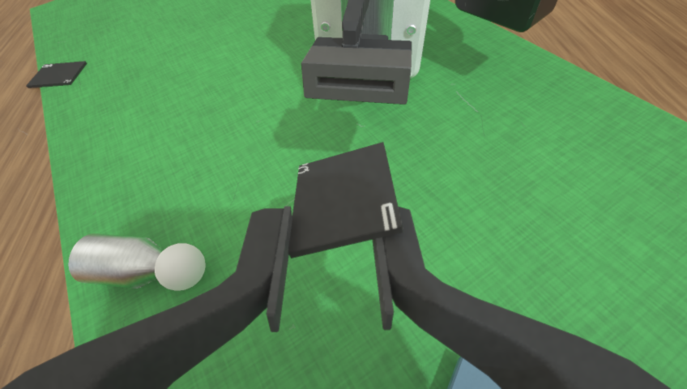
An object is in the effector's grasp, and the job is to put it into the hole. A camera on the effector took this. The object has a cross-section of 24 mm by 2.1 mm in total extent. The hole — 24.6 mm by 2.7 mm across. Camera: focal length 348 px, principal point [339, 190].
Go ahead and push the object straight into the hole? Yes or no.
No. Tilt the object's rear end 9.1° left and 6.1° farther from the camera, pivoting on its leading end. Twist it 17.4° clockwise, as seen from its rear end. Move the object 2.2 mm left and 7.0 mm closer to the camera. Then guide it straight in.
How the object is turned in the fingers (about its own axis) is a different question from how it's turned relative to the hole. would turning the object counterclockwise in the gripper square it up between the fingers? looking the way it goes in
no
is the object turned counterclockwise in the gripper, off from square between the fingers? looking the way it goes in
yes
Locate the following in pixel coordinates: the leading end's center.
[341, 156]
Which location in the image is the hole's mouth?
[354, 83]
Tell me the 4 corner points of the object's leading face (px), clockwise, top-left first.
[299, 165], [383, 141], [385, 147], [301, 171]
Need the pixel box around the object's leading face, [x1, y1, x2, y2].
[299, 141, 385, 171]
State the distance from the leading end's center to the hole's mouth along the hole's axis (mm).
29.3 mm
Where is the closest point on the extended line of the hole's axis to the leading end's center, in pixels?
[339, 133]
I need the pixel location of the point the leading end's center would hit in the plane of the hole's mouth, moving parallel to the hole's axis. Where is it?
[355, 104]
